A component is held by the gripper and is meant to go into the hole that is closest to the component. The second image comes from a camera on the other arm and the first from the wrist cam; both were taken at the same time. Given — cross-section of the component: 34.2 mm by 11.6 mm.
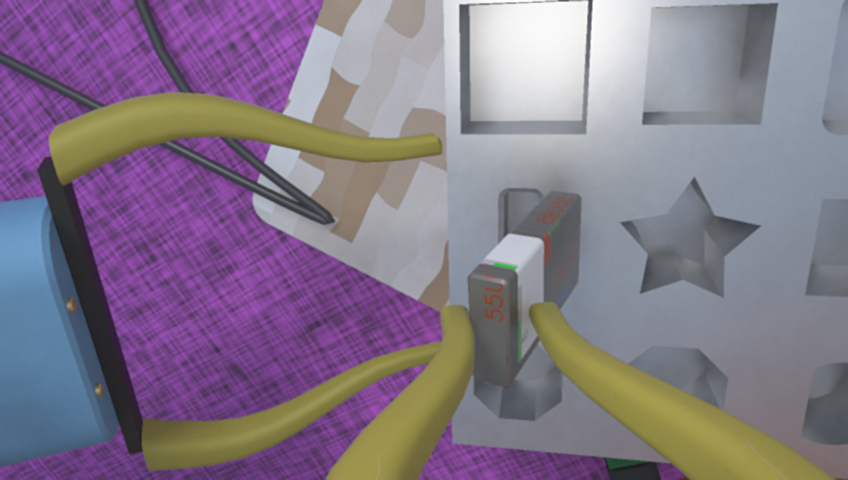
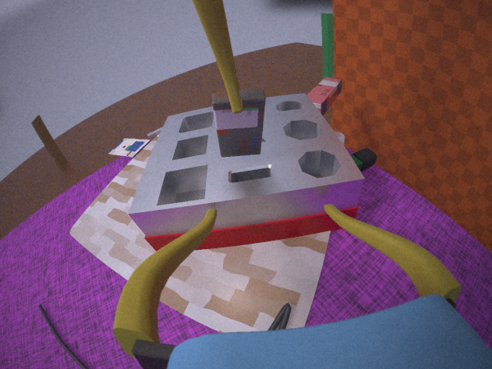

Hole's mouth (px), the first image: (520, 239)
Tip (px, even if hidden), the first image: (564, 238)
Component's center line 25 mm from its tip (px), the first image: (538, 270)
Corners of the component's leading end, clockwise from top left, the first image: (550, 191), (580, 195), (576, 282), (549, 277)
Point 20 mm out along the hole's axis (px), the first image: (517, 258)
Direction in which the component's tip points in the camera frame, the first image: [0.49, -0.41, 0.77]
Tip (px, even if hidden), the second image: (240, 150)
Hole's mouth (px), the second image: (250, 173)
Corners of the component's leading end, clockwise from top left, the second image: (221, 147), (258, 144), (259, 154), (221, 157)
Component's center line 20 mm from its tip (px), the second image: (239, 136)
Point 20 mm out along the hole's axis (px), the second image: (247, 154)
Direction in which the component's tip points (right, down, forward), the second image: [0.00, 0.45, 0.89]
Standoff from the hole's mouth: 14.0 mm
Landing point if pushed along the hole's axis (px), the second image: (242, 163)
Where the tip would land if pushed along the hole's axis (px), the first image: (563, 225)
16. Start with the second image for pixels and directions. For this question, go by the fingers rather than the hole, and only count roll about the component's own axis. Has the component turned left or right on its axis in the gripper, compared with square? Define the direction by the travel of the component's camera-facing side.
Right
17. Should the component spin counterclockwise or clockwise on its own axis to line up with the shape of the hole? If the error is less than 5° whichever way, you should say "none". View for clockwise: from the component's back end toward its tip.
none
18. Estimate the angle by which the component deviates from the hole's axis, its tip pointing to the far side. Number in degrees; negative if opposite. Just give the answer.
20
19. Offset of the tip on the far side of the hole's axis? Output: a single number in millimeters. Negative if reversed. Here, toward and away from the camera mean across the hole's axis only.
15.6
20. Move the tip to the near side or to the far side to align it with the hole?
Near side
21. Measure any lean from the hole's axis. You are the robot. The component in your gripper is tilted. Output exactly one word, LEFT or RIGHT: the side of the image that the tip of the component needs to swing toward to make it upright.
RIGHT
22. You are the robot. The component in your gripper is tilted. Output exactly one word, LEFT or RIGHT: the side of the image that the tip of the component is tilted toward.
LEFT
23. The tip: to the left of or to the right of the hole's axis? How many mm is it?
Left, 5.0 mm
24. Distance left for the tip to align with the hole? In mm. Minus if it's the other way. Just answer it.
-5.0
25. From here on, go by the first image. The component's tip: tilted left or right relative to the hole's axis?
Right
